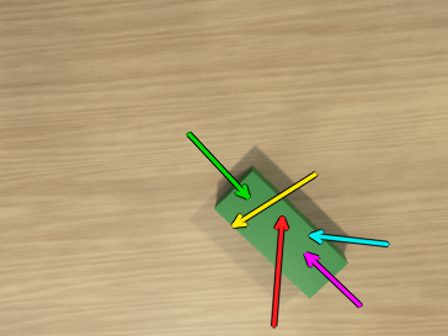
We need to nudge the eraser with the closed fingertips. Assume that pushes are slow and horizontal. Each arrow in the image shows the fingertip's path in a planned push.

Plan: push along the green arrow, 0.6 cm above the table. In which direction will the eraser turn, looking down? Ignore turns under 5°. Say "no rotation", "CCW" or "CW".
no rotation
